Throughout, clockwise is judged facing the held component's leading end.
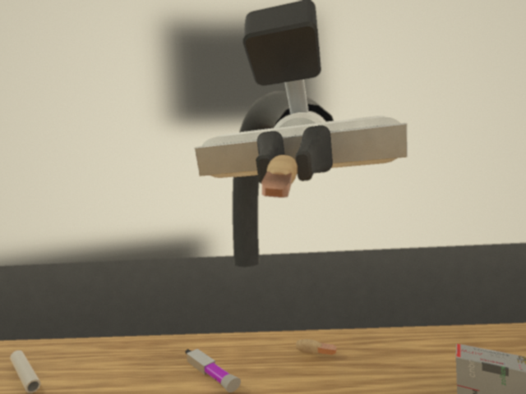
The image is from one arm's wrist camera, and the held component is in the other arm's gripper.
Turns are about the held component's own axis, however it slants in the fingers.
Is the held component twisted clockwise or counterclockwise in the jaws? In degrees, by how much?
clockwise, 9.9°
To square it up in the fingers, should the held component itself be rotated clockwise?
no
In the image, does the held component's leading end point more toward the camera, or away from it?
toward
